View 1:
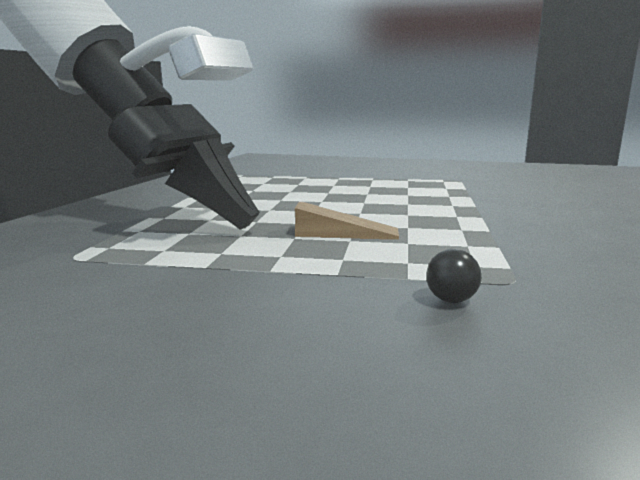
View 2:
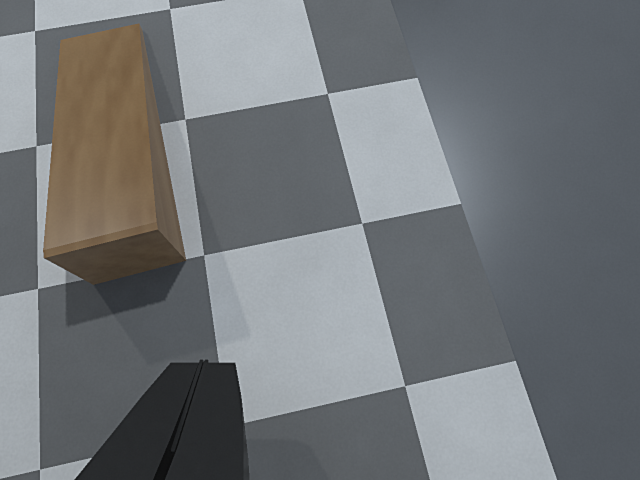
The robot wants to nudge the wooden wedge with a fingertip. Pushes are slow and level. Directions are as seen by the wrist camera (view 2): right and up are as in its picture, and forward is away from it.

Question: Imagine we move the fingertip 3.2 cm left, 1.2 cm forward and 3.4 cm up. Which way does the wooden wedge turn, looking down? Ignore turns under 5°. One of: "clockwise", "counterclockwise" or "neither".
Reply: clockwise
